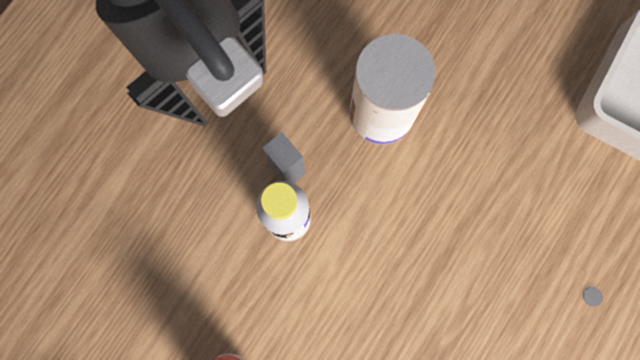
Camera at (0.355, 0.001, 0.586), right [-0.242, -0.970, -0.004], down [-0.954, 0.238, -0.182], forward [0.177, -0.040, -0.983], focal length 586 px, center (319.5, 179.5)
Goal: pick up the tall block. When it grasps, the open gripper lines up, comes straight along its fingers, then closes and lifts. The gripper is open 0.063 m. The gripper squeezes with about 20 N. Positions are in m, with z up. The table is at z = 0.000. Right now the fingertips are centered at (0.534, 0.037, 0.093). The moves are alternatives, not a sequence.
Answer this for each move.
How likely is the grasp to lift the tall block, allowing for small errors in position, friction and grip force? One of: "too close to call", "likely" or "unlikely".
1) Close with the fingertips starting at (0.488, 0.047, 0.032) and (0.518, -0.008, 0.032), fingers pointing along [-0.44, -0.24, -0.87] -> unlikely
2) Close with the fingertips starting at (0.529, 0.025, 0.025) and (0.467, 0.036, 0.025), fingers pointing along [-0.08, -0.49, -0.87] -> unlikely
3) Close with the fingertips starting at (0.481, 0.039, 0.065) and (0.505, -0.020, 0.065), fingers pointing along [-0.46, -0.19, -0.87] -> likely
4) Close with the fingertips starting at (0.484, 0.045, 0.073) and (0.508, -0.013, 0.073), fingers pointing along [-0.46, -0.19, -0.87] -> too close to call
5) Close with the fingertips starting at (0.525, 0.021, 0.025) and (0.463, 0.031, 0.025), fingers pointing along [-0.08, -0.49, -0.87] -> unlikely
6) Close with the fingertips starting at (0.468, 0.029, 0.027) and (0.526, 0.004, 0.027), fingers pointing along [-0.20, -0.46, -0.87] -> unlikely
